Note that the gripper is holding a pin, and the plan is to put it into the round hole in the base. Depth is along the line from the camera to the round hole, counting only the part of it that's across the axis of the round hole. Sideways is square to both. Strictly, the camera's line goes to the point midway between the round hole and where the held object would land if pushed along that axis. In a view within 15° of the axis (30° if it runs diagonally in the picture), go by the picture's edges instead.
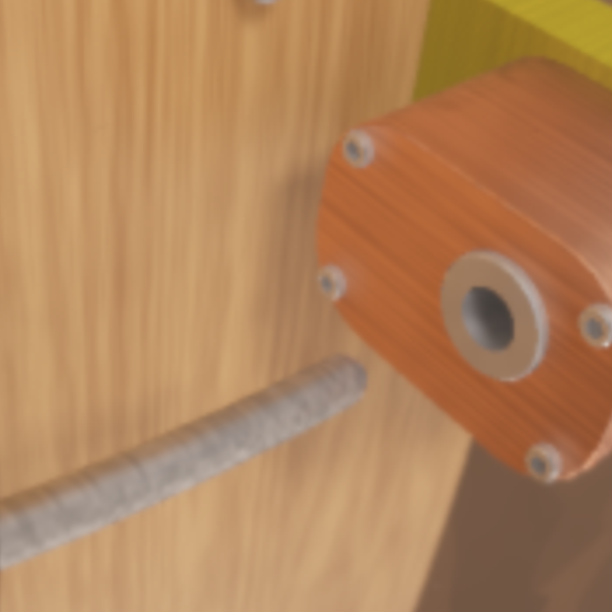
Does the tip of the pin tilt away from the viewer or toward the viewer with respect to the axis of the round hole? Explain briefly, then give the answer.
If it were straight, the pin would be seen about 57° from end-on
It's seen about 47° from end-on
Its tail end leans 57 - 47 = 10° toward the viewer, so its tip points away from the viewer
Final answer: Away
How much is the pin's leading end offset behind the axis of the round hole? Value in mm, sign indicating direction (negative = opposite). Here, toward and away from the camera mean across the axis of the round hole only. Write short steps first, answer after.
Tip at [357, 371], round hole at [487, 319]
Gap along the axis ≈ 17.1 mm
Pushed straight in, it lands at [474, 308]
Its miss has a component of 6.4 px away from the viewer
Scale that way ≈ 5.97 px/mm
Offset = 6.4 / 5.97 = 1.1 mm
Final answer: 1.1
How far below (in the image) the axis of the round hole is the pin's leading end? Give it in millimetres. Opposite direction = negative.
-1.7
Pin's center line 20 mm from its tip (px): [209, 445]
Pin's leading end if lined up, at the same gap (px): [370, 384]
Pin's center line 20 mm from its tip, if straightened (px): [191, 450]
